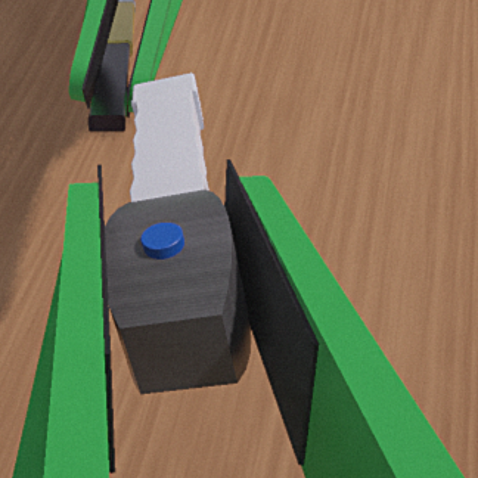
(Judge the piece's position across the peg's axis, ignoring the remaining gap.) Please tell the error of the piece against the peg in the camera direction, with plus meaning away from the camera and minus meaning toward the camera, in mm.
-7 mm
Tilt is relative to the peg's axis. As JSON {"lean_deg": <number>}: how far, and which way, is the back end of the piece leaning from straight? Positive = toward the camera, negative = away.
{"lean_deg": -3}
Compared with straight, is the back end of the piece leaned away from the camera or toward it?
Away from the camera
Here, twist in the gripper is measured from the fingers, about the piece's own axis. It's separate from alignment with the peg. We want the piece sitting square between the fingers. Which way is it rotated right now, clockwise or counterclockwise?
Right now it's rotated counterclockwise, by 13°.
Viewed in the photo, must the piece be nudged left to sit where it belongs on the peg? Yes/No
Yes
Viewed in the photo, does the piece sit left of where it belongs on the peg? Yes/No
No
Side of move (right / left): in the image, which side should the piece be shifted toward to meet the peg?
Left
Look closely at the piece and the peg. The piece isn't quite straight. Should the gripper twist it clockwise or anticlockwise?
clockwise
